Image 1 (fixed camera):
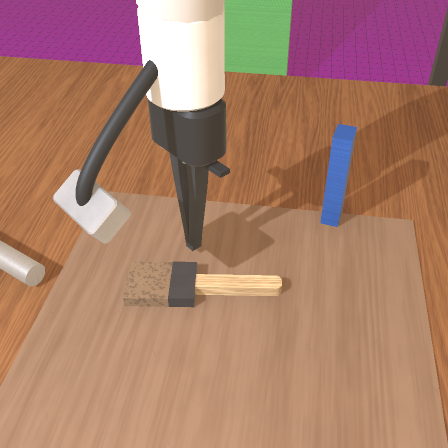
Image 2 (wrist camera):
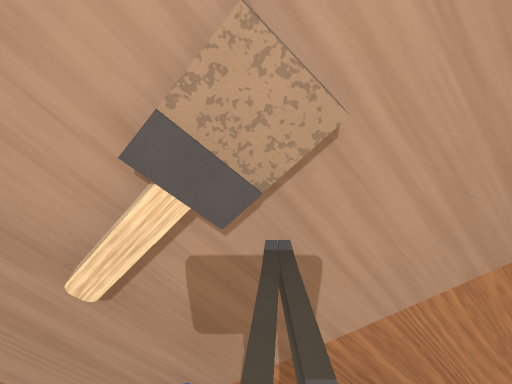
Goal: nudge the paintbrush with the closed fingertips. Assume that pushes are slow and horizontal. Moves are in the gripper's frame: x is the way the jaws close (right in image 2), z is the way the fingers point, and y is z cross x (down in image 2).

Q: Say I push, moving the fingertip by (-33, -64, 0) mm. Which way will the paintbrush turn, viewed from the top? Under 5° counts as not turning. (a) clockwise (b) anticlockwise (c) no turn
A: b
